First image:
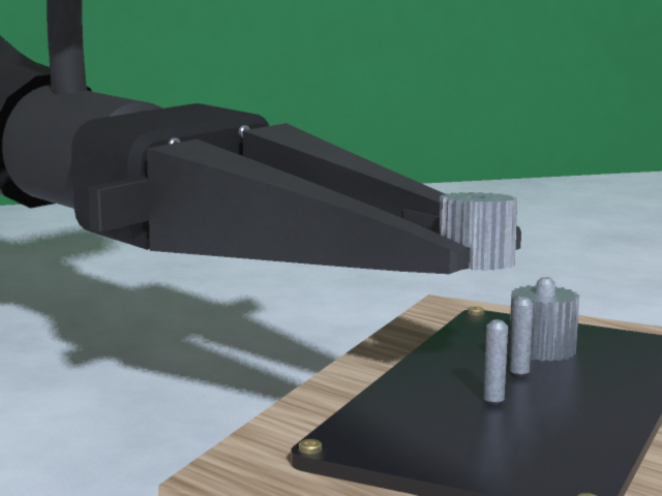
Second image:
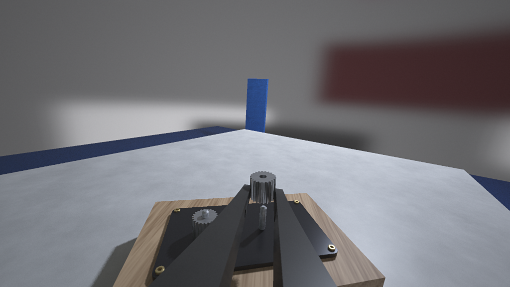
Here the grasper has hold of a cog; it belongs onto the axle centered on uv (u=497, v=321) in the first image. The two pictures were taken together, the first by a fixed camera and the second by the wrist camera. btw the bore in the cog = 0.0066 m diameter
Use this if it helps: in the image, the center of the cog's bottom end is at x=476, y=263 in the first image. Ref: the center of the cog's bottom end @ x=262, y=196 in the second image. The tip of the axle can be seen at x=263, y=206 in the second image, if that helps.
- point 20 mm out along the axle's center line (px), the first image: x=500, y=257
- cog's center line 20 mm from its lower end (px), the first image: x=478, y=198
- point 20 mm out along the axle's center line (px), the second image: x=265, y=187
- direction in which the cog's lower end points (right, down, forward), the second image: [0.00, 0.96, 0.29]
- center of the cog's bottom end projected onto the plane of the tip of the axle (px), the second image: x=261, y=211
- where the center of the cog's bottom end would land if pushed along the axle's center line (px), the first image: x=474, y=313
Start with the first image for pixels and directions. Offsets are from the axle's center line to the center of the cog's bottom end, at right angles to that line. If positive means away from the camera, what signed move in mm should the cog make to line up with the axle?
-6.7 mm
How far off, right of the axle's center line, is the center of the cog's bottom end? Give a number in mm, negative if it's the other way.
-7.1
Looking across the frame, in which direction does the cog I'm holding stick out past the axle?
To the left.
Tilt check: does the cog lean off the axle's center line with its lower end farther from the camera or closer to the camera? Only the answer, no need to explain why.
closer
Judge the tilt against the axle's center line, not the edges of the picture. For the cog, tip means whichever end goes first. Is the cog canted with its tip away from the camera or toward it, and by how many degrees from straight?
Tip toward the camera, 4°
